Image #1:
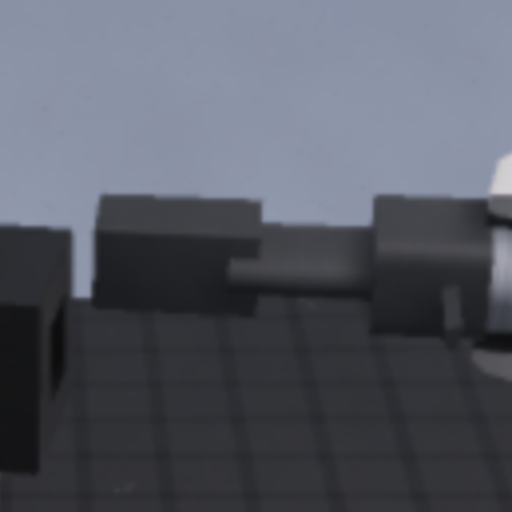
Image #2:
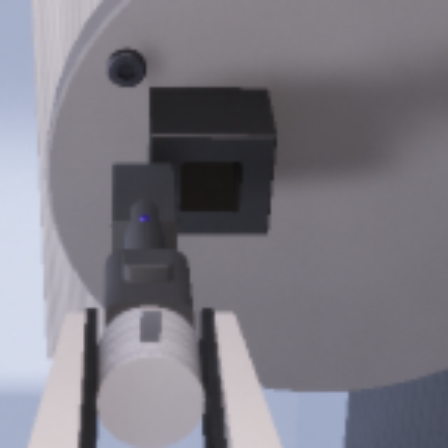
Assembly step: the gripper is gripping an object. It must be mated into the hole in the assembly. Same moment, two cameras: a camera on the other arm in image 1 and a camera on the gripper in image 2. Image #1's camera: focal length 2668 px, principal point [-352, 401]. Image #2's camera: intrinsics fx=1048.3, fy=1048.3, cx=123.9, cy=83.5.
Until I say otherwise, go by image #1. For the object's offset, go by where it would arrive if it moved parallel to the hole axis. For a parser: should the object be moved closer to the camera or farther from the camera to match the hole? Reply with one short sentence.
It should be moved farther from the camera.
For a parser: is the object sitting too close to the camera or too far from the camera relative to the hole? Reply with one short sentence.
It is too close to the camera.
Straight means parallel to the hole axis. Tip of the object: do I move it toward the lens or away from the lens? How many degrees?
Away from the lens, 6°
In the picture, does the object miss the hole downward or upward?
It misses upward in the picture.
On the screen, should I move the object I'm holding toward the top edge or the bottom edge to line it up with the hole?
bottom
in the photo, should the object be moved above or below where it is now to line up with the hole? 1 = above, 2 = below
2
